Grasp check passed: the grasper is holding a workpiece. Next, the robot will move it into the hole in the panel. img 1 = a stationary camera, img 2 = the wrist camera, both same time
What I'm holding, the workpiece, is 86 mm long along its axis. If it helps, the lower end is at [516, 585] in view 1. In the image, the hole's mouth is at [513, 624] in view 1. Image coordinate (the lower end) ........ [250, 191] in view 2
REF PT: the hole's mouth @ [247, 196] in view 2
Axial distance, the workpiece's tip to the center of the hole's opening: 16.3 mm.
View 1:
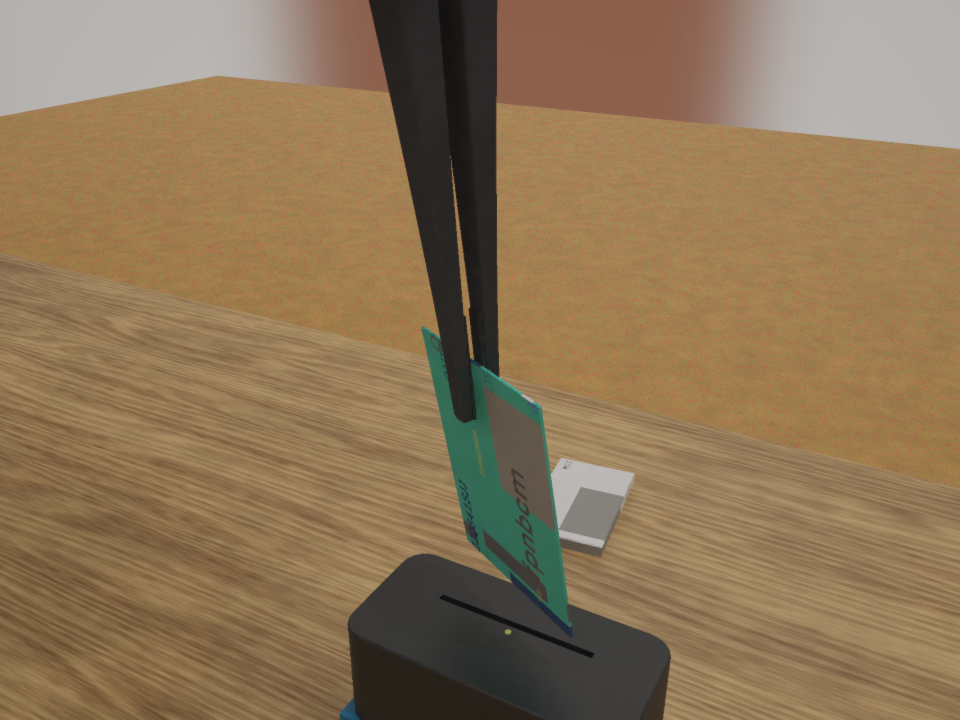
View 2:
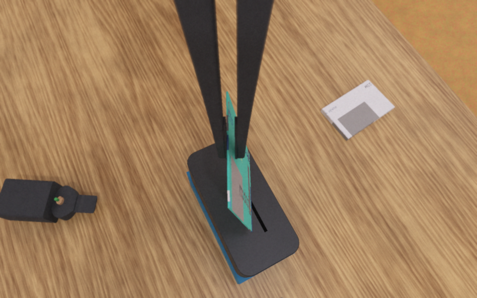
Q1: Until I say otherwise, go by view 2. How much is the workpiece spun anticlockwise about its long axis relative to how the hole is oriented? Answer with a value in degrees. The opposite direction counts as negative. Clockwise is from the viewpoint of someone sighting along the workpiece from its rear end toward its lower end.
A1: -26
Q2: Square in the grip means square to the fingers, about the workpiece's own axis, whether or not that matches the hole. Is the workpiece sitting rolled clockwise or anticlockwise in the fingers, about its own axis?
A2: anticlockwise
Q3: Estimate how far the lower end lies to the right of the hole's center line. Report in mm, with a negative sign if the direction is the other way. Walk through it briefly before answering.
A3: Lower end at [250, 191], hole at [247, 196]
Gap along the axis ≈ 16.3 mm
Pushed straight in, it lands at [248, 197]
Its miss has a component of 0.8 px to the right
Scale that way ≈ 1.37 px/mm
Offset = 0.8 / 1.37 = 0.6 mm
Answer: 0.6
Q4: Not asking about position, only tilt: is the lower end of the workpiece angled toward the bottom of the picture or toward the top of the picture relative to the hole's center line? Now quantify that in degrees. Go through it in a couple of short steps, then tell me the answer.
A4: Lower end at [250, 191]
50 mm back along its center line: [239, 169]
If it were straight, that would be at [258, 166]
The difference has a component of 2.7 px toward the bottom of the picture
At about 1.76 px/mm, that's 2.7 / 1.76 = 1.5 mm
Its rear end leans asin(1.5 / 50) = 2° that way, so its lower end points toward the top of the picture
Answer: up, 2°
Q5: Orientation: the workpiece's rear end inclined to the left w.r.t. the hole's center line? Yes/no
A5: yes
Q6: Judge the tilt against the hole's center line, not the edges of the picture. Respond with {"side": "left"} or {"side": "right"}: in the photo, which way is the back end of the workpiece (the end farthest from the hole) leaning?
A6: {"side": "left"}
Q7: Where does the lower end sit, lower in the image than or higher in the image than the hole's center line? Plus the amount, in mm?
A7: lower, 0.3 mm
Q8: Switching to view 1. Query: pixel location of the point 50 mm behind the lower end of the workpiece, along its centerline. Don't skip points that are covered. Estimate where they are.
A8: [495, 466]
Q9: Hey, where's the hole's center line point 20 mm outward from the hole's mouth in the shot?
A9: [514, 576]
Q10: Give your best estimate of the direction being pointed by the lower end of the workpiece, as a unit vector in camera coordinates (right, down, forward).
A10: [0.15, 0.82, 0.55]
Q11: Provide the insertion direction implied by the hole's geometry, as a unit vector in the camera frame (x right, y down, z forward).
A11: [0.00, 0.90, 0.44]
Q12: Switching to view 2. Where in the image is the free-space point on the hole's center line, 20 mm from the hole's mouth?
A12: [249, 189]
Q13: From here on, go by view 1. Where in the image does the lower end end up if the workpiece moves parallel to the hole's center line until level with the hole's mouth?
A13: [515, 624]
